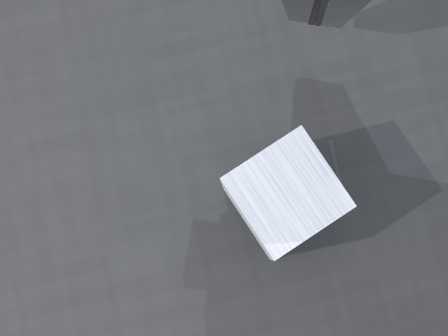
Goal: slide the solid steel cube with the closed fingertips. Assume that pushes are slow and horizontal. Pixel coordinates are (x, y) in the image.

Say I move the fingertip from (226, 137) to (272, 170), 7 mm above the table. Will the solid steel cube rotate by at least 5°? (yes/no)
yes
